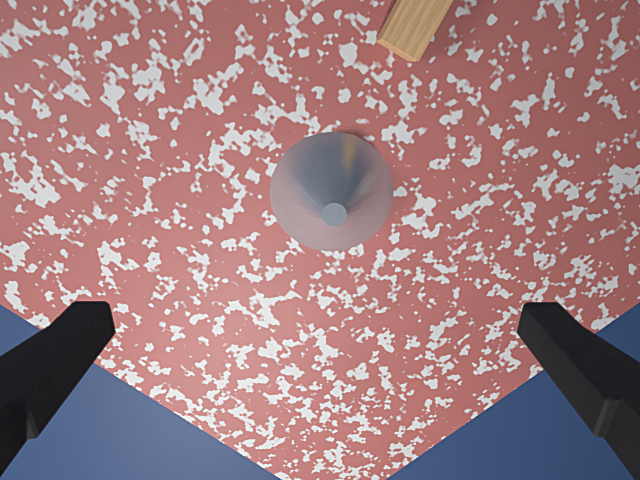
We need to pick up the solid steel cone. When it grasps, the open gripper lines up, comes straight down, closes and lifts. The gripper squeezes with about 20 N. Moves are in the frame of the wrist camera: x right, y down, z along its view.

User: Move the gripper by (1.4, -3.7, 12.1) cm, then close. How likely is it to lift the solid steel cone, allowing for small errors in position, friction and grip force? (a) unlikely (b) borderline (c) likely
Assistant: a

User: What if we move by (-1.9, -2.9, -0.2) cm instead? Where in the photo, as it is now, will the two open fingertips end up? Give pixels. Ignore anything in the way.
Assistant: (32, 200) and (446, 202)

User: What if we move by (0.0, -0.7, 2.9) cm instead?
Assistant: (161, 279) and (475, 279)
